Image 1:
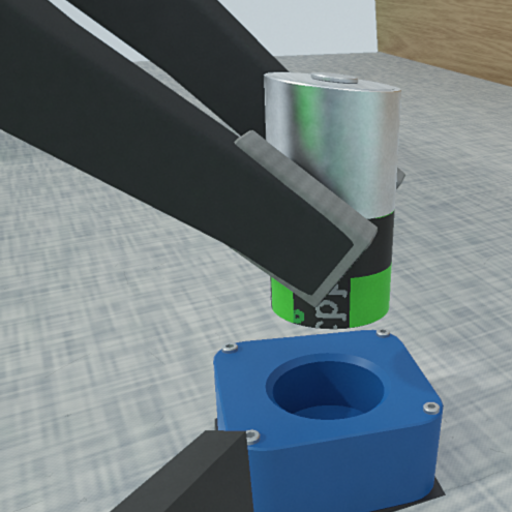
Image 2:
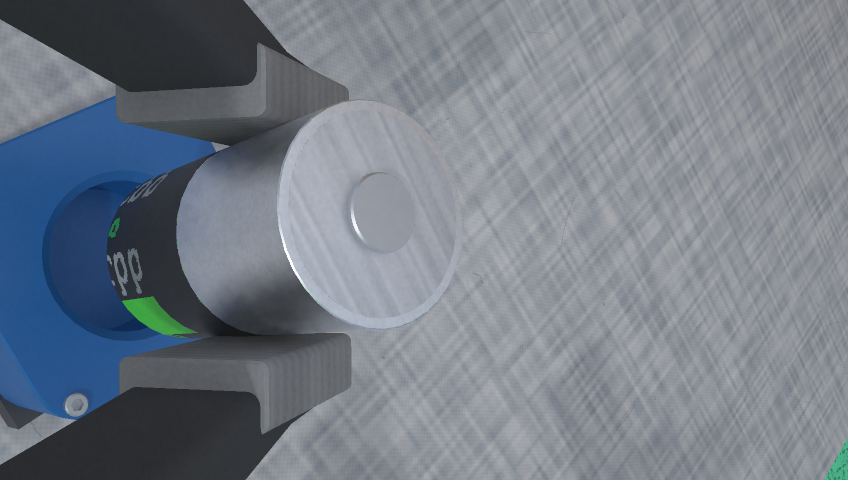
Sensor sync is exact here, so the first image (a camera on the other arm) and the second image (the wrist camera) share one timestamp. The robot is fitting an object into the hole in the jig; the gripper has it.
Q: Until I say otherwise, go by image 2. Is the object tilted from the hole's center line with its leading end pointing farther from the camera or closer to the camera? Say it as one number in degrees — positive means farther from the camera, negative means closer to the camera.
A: 1
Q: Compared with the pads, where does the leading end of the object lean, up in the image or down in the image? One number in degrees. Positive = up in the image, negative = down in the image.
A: -6
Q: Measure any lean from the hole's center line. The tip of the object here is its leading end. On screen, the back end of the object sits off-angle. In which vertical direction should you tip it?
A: Down
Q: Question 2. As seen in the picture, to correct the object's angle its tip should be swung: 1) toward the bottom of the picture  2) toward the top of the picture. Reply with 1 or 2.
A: 2
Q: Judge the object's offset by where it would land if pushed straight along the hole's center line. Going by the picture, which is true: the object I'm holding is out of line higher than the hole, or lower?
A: lower
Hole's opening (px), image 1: [329, 383]
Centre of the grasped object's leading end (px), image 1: [331, 305]
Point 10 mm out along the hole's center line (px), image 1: [330, 356]
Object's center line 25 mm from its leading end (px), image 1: [332, 221]
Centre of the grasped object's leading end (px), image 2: [189, 254]
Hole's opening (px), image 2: [131, 255]
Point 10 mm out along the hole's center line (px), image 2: [150, 252]
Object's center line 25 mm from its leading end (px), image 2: [253, 240]
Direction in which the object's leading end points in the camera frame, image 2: [-0.65, 0.10, 0.76]
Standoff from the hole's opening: 27.7 mm
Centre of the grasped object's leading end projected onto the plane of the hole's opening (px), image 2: [132, 261]
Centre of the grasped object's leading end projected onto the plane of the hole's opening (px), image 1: [329, 385]
